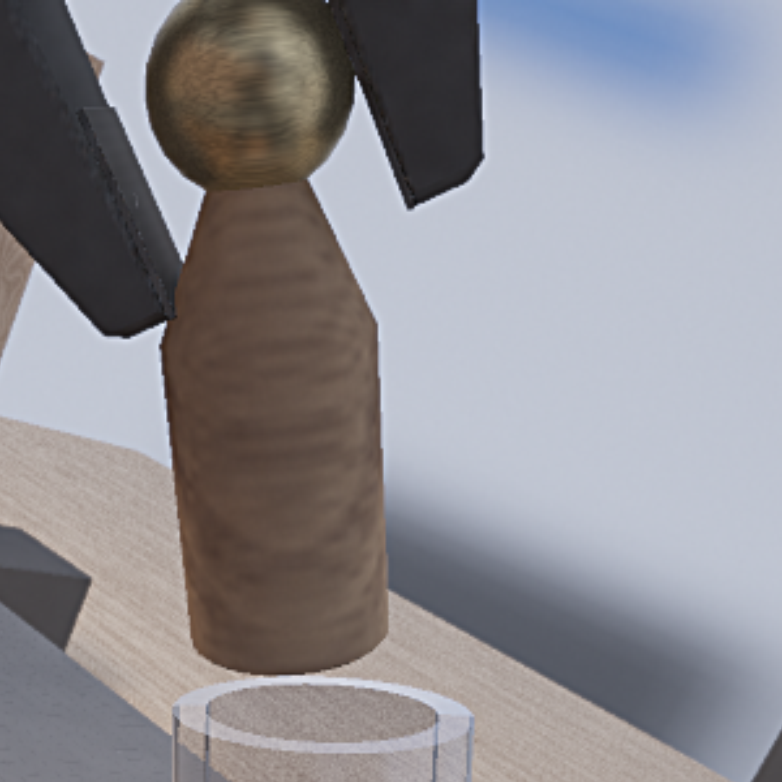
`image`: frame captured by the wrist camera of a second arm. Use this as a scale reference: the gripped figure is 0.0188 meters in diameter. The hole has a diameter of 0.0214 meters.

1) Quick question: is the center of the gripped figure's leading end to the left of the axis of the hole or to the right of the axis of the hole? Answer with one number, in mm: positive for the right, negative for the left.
-3.1
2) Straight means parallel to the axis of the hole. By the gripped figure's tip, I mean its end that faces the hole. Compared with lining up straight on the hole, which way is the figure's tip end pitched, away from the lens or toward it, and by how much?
Away from the lens, 13°
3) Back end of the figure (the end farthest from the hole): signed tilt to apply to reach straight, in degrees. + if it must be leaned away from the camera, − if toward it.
13°
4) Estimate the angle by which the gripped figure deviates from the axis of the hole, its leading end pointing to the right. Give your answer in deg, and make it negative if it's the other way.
5
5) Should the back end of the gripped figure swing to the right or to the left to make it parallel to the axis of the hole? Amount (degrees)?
Right, 5°
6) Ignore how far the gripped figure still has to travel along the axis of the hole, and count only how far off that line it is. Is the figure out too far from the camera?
Yes
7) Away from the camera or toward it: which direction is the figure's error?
Away from the camera.
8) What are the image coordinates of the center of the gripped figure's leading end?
(289, 634)
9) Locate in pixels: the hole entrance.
(320, 710)
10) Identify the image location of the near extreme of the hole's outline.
(321, 742)
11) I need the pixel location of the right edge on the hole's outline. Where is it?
(438, 714)
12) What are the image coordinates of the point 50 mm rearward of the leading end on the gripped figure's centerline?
(247, 62)
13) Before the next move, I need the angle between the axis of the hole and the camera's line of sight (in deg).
75°
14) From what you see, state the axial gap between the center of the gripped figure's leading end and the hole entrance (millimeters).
6.2 mm
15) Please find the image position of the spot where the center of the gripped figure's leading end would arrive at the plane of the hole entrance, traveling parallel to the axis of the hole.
(287, 697)
